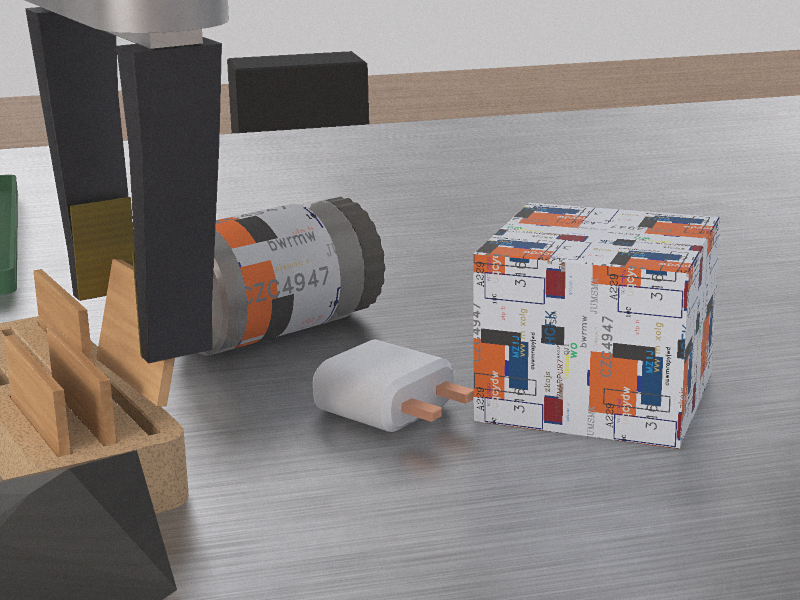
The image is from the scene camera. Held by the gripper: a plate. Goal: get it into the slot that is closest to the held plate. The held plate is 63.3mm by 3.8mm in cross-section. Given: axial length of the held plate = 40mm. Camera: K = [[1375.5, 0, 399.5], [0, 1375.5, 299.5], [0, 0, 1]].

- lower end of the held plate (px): (129, 381)
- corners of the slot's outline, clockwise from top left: (92, 377), (103, 374), (161, 431), (149, 434)
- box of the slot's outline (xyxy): [92, 374, 161, 434]
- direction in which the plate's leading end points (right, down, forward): [-0.19, 0.97, 0.14]
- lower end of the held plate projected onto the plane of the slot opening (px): (132, 410)
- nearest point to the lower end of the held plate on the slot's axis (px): (122, 374)
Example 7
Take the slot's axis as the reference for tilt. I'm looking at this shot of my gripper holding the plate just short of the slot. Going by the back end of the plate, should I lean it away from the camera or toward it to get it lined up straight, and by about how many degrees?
Toward the camera, 8°
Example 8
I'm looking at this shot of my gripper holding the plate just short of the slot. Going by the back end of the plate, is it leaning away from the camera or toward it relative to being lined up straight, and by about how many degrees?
Away from the camera, 8°
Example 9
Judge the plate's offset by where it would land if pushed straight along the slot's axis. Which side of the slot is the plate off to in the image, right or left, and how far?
Right, 2.3 mm
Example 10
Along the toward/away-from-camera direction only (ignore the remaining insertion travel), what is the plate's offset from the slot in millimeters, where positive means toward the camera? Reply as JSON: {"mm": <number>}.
{"mm": 7.7}
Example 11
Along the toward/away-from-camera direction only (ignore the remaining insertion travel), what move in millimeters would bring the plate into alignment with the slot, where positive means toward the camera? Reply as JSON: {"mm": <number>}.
{"mm": -7.7}
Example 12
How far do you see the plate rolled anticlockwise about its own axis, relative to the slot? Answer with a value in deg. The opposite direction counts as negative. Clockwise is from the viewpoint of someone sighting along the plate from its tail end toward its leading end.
1
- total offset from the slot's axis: 8.0 mm
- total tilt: 16°
